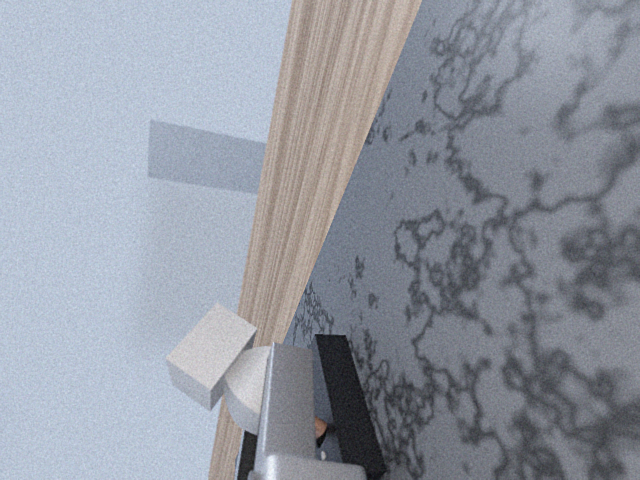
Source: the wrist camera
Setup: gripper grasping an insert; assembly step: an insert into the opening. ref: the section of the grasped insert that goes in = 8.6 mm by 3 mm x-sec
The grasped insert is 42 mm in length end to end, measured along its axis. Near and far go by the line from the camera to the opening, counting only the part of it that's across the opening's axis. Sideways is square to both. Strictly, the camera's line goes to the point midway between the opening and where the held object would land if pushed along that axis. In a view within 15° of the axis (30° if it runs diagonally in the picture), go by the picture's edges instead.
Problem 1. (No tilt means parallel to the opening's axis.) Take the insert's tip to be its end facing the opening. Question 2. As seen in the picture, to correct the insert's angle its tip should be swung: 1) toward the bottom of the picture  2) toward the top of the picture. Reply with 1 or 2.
2

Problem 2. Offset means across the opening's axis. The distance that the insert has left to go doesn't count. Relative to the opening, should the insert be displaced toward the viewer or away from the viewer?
Away from the viewer

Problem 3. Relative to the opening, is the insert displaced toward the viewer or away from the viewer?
Toward the viewer

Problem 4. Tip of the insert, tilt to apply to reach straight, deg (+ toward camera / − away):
-10°

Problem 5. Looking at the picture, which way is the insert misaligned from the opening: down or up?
Up

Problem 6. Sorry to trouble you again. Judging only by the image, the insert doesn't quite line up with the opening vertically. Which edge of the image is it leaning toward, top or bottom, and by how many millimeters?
Top, 0.7 mm
